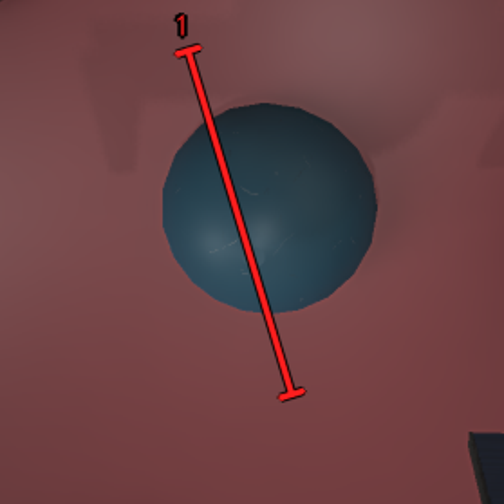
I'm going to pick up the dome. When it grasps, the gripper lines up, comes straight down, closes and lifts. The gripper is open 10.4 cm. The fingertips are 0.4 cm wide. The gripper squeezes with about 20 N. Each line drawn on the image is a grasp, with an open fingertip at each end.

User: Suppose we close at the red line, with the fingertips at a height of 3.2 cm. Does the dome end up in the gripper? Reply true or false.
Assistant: false
